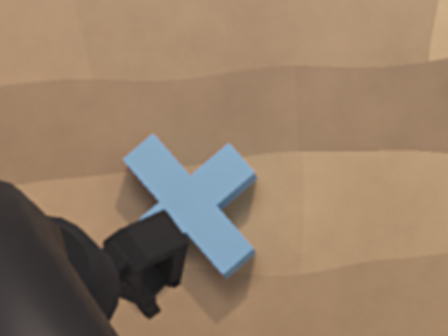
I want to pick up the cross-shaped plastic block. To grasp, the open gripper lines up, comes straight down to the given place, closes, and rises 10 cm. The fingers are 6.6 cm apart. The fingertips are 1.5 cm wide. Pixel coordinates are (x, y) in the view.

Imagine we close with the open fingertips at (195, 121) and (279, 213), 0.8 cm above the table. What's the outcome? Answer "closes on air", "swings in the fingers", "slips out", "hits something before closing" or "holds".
holds
